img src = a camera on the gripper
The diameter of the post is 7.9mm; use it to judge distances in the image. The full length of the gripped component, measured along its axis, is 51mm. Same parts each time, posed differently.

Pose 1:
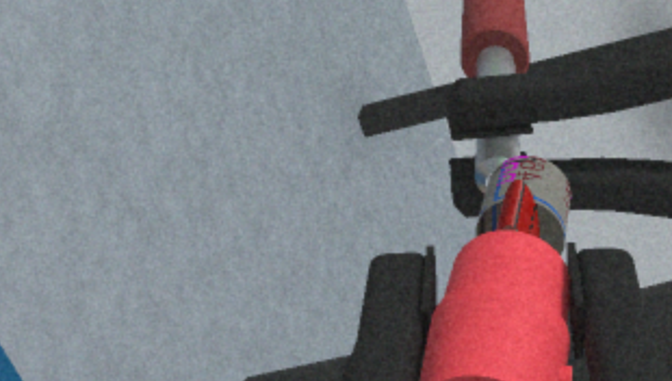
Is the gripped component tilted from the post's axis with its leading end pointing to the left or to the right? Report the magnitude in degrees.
8° right
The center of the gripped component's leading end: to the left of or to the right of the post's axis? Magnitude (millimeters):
4.8 mm right
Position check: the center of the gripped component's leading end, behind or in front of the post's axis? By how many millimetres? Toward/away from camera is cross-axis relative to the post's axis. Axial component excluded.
5.1 mm in front
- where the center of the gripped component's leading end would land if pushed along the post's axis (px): [526, 154]
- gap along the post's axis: 11.6 mm

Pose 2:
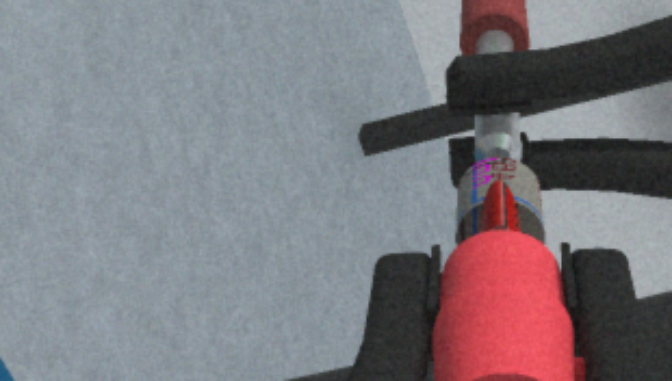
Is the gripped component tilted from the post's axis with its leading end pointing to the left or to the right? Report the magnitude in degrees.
0°
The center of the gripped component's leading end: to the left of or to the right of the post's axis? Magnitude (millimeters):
0.0 mm
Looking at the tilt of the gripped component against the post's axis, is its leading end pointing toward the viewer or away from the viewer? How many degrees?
0°
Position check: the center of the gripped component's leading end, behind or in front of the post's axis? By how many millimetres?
0.0 mm
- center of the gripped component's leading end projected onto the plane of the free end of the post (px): [498, 159]
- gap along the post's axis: 11.1 mm

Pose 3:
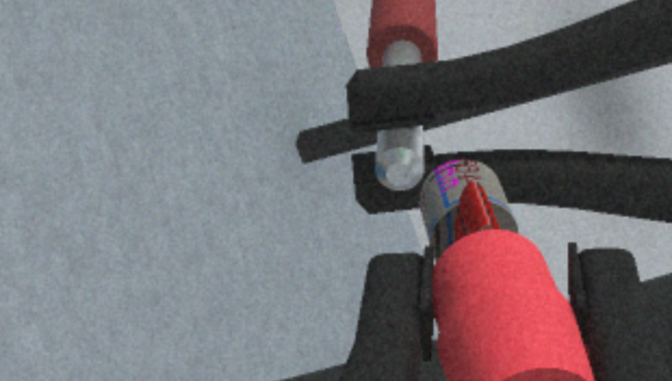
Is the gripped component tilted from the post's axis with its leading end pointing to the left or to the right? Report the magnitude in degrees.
7° left
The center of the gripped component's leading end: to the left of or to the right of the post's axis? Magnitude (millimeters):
9.4 mm right
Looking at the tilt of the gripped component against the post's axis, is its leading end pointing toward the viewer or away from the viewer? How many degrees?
0°
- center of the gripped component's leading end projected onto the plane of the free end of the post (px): [458, 172]
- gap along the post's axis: 7.3 mm

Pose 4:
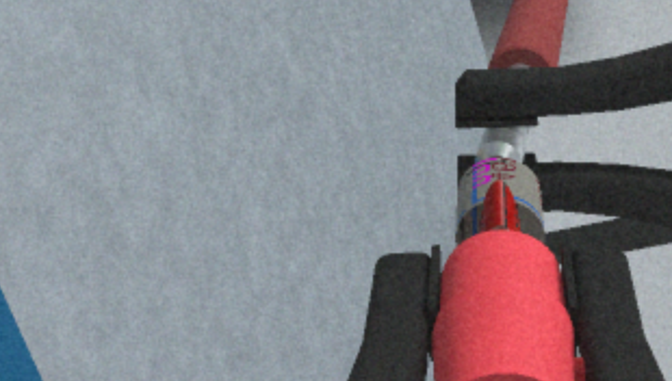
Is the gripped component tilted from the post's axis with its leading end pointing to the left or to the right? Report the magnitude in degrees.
8° left
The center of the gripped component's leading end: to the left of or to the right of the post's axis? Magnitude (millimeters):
1.3 mm right
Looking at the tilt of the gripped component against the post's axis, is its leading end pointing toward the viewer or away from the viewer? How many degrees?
5° toward
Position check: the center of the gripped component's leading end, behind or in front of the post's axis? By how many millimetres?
0.6 mm in front
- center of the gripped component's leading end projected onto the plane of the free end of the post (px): [505, 166]
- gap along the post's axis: 11.4 mm

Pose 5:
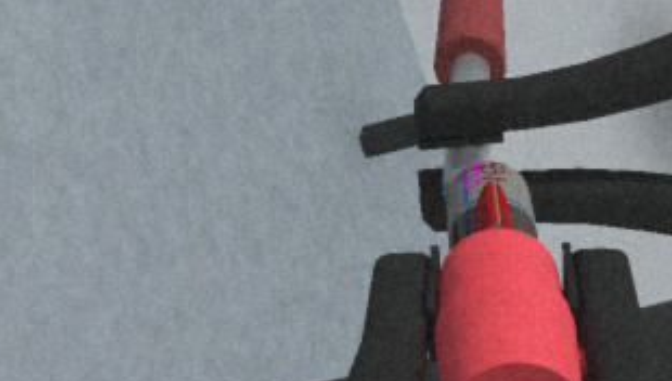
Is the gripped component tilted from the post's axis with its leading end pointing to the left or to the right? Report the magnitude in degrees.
3° left
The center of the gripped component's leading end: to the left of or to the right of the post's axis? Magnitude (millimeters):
3.3 mm right
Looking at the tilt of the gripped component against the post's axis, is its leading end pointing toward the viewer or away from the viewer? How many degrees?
2° away
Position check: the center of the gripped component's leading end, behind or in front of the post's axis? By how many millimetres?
0.9 mm in front
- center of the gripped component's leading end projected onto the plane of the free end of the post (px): [487, 189]
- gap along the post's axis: 2.8 mm

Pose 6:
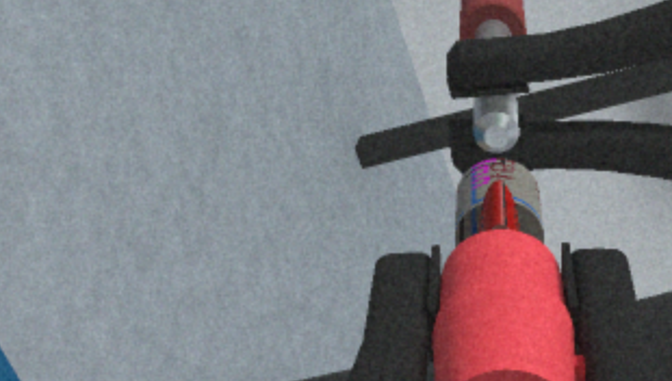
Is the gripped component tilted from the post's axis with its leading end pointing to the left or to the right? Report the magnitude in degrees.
0°
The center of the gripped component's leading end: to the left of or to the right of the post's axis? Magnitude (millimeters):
0.1 mm left
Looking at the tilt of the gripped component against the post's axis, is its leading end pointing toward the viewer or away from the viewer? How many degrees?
0°
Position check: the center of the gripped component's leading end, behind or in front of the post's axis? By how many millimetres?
0.1 mm in front
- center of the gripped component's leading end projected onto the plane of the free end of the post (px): [495, 136]
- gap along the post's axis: 20.1 mm
